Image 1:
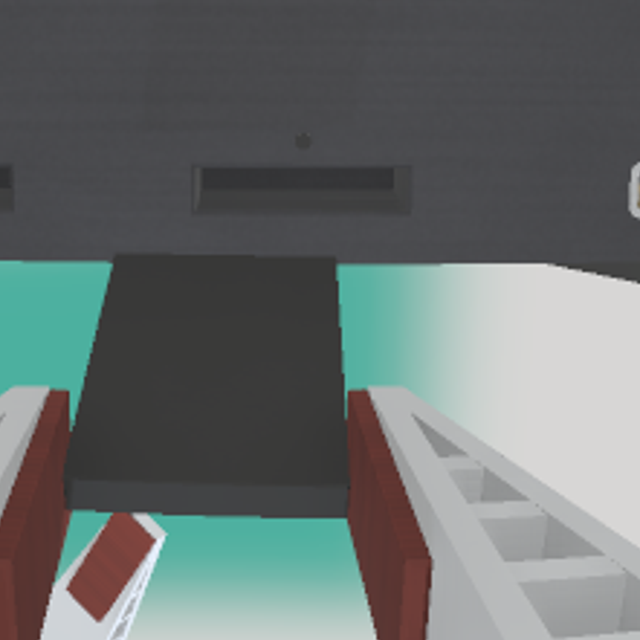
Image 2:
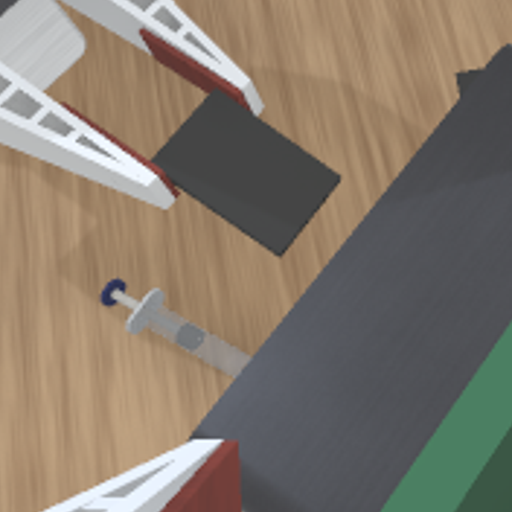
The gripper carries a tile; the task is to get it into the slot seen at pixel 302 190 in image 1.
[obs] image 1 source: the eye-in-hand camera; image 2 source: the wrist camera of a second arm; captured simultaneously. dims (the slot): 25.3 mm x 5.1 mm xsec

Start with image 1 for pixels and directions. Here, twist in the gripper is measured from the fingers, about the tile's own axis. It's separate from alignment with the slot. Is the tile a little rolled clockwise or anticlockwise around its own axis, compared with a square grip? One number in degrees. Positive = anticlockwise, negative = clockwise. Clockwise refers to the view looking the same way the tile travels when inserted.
1
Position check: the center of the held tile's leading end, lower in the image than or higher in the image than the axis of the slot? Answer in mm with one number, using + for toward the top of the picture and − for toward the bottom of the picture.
-7
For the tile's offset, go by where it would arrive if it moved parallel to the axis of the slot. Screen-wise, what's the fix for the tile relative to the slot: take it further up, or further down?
Take it further up on the screen.
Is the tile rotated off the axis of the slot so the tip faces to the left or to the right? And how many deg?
1 deg right
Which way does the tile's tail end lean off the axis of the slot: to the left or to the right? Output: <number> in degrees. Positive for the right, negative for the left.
-1
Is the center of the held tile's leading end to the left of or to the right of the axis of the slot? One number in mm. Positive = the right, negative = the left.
-9
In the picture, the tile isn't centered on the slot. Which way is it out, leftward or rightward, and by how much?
Leftward, 9 mm
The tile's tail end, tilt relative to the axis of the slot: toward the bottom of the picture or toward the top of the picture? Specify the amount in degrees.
18 deg down
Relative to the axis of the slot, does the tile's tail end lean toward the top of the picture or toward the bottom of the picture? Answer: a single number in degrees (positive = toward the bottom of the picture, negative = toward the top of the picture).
18
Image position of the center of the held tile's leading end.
(225, 269)
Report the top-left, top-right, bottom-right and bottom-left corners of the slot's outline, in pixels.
(195, 168), (408, 169), (407, 211), (195, 210)
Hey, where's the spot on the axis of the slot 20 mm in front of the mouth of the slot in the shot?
(310, 224)
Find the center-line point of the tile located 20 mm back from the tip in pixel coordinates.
(215, 380)
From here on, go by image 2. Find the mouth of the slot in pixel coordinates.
(377, 225)
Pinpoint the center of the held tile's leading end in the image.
(311, 217)
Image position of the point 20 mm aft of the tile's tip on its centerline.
(241, 168)
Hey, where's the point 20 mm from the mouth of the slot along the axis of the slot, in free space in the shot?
(313, 187)
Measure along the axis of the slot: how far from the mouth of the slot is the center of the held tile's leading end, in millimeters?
12 mm
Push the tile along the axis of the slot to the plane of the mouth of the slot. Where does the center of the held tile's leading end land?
(350, 241)
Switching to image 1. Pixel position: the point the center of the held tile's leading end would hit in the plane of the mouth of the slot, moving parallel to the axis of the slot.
(227, 246)
